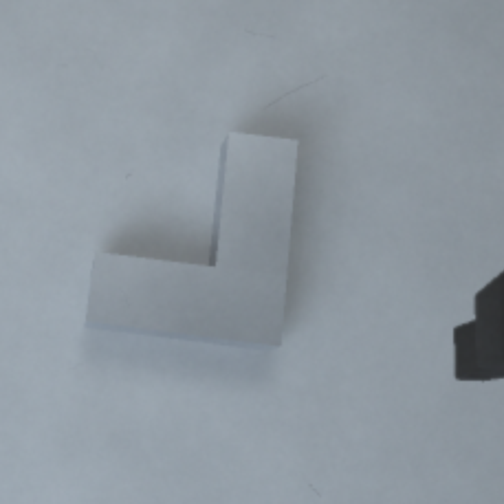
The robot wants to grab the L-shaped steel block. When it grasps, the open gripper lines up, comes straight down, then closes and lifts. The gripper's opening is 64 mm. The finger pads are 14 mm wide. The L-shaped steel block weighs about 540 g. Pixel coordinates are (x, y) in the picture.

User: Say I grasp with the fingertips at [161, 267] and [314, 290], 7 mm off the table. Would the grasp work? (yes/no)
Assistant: no
